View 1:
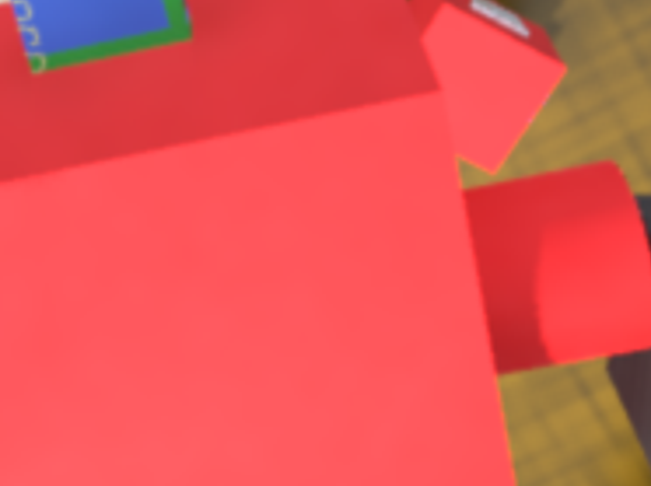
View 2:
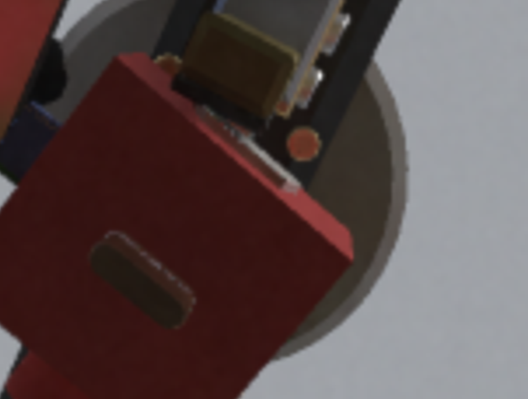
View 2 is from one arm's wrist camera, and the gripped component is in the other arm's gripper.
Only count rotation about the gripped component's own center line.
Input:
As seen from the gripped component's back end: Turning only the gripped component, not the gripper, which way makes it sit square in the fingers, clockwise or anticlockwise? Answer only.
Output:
Clockwise

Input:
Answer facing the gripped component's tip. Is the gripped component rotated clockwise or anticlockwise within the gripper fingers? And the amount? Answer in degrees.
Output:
Clockwise, 13°

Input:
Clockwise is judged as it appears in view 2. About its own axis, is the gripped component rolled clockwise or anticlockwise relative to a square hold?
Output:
Clockwise

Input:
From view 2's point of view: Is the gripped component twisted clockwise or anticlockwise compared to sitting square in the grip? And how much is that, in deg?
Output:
Clockwise, 13°
